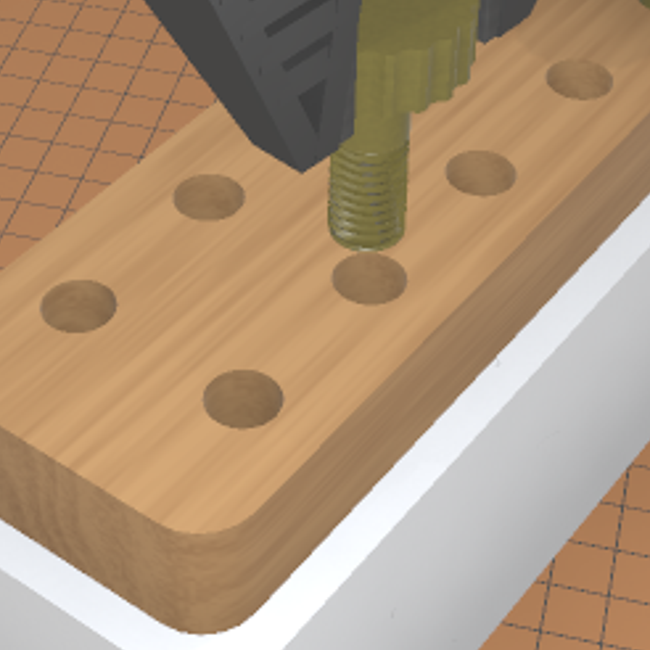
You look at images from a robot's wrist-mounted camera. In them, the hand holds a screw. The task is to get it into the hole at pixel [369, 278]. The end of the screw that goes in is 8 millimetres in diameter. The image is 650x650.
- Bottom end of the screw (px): (366, 228)
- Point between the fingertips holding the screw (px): (396, 77)
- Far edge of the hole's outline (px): (370, 253)
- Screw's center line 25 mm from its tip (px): (374, 29)
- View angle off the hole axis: 47°
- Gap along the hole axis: 27.2 mm
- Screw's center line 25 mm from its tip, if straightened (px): (374, 29)
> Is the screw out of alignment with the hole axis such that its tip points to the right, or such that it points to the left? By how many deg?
0°
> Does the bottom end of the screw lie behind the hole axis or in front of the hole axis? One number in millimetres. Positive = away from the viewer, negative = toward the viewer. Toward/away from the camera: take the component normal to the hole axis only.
-21.9
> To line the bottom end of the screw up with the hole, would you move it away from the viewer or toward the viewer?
Away
